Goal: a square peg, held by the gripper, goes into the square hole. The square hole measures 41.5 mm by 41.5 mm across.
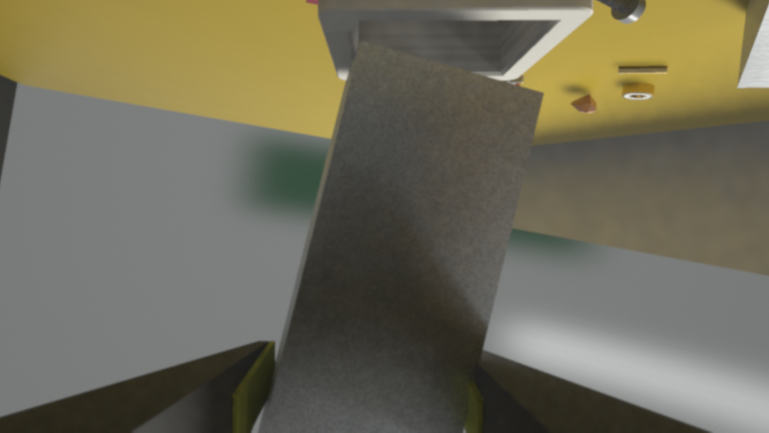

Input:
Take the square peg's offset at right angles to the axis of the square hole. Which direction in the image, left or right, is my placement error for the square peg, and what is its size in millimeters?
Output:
Left, 2 mm
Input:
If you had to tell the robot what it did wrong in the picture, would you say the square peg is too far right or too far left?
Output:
I'd say it's too far left.
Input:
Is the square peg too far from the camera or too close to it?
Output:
Too far from the camera, by 2 mm.
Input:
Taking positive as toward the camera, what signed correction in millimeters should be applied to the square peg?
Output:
+2 mm
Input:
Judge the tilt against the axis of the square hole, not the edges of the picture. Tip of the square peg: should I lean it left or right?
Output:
Left.
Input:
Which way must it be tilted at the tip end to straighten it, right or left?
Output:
left
